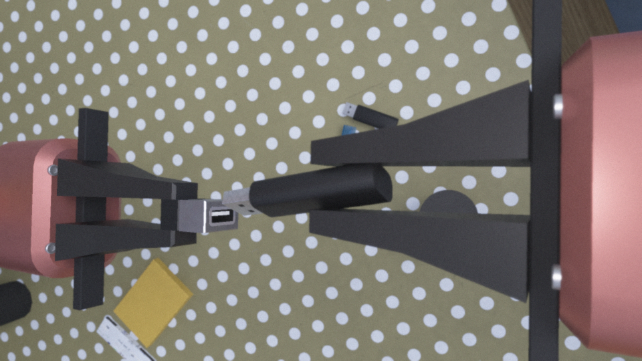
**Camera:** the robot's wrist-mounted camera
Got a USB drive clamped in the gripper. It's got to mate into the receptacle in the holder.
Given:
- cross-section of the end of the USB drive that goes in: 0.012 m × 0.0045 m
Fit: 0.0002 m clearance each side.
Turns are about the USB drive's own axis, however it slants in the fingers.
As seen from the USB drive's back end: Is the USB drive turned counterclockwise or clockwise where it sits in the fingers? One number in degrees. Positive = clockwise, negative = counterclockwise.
22
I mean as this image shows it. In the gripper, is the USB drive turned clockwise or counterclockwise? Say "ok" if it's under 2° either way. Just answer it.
clockwise
